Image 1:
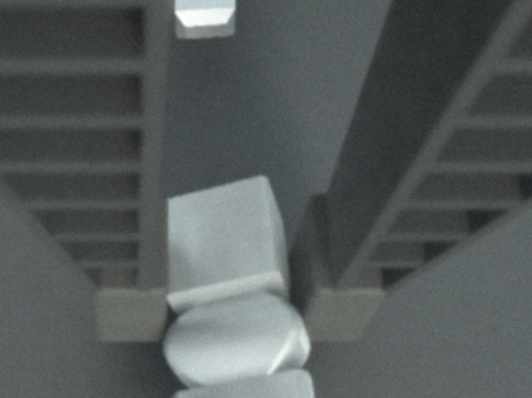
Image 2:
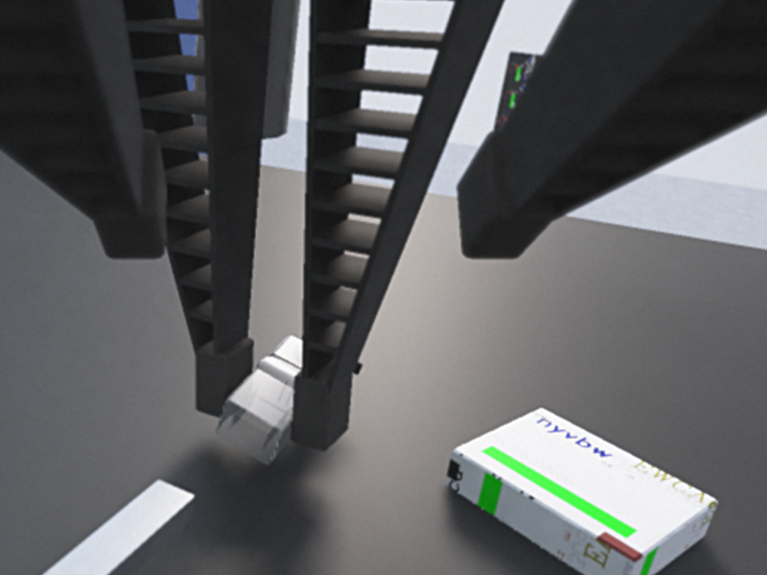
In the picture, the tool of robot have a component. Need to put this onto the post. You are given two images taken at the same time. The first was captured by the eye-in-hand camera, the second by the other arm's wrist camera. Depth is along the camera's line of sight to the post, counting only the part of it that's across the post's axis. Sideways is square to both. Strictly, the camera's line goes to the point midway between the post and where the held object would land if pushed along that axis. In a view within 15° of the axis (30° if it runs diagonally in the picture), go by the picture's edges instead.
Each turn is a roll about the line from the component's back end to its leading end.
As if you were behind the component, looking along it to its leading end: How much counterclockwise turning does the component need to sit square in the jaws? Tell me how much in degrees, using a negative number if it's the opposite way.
-19.2
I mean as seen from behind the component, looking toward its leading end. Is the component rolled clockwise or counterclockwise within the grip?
Counterclockwise
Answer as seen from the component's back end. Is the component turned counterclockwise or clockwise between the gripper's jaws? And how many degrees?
Counterclockwise, 19.2°
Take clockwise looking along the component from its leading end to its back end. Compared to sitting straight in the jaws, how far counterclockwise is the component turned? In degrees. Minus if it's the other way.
-19.2
